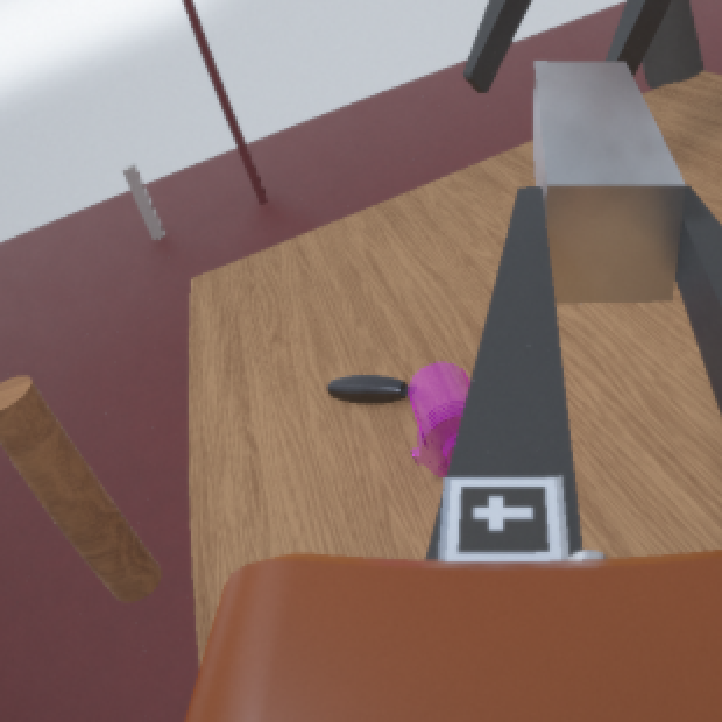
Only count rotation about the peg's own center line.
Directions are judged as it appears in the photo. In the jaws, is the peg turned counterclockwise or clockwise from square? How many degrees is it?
0°
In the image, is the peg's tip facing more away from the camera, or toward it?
away
